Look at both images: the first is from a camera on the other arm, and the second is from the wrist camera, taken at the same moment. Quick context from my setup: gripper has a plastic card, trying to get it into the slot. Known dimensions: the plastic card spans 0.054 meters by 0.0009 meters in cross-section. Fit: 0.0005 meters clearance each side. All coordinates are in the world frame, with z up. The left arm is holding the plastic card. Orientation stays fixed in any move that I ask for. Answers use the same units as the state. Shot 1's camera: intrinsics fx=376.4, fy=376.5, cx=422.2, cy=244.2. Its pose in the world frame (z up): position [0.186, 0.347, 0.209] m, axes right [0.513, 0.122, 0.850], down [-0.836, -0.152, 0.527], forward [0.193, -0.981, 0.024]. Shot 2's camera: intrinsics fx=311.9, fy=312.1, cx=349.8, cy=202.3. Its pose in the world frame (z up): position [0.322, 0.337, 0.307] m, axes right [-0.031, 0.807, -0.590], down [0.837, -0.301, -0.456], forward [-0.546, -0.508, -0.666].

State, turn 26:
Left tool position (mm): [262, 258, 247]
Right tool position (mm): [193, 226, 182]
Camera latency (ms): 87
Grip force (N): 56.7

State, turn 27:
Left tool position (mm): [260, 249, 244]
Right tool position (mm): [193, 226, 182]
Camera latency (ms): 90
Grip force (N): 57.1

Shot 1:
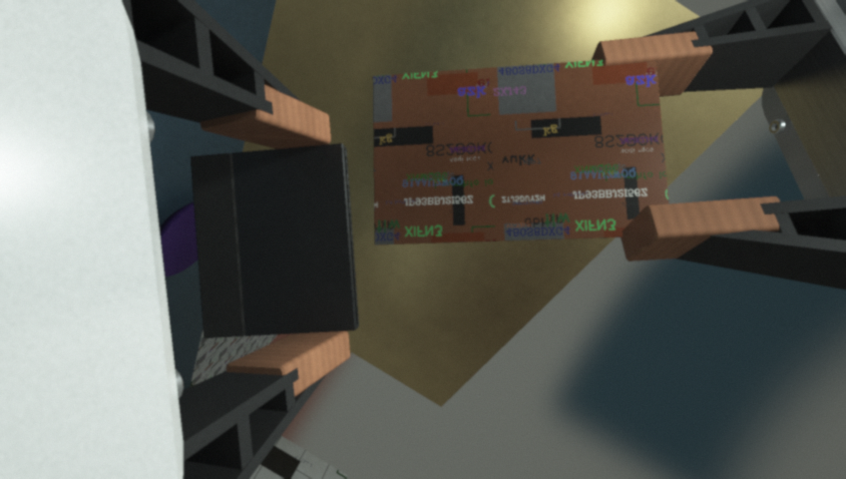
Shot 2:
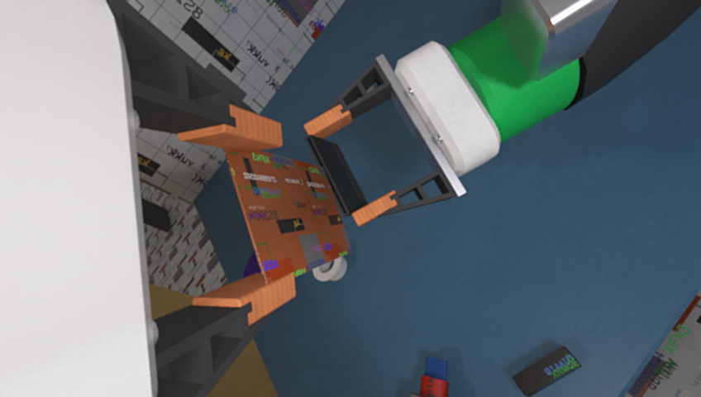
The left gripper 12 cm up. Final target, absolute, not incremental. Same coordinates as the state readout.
[260, 249, 364]
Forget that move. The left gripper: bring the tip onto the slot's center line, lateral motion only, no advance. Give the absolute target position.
[241, 246, 258]
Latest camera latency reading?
90 ms
